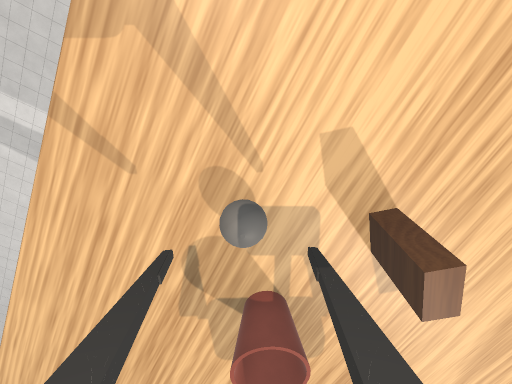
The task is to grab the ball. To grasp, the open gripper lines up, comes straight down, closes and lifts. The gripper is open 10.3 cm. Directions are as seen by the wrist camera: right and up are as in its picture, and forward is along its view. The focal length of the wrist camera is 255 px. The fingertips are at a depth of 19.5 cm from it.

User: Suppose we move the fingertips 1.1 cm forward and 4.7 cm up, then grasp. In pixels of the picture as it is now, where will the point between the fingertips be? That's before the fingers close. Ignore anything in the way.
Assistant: [241, 190]

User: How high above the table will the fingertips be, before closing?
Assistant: 2.7 cm

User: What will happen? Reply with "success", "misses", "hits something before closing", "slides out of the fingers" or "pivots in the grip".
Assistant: misses

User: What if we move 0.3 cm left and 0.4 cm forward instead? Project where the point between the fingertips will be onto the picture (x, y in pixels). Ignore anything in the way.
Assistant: [236, 250]

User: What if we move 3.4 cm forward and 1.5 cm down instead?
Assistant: [242, 259]
